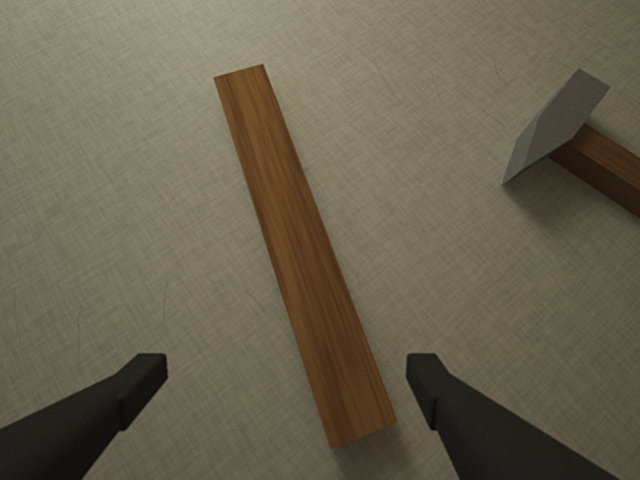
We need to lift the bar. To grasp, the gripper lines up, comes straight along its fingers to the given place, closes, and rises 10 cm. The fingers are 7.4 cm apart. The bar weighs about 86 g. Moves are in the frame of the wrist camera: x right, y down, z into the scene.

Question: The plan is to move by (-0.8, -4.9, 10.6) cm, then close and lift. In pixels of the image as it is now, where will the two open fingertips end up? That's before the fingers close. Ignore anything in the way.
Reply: (234, 225) and (348, 225)

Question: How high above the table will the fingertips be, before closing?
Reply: 1.4 cm

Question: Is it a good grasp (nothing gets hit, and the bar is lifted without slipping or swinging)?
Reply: No

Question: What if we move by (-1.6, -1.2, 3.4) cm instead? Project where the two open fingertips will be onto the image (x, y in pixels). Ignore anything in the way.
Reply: (168, 304) and (344, 304)

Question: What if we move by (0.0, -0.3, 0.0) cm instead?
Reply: (168, 355) and (405, 355)

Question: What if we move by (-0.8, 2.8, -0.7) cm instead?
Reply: (127, 474) and (383, 474)

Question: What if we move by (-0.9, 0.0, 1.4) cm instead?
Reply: (163, 350) and (370, 350)
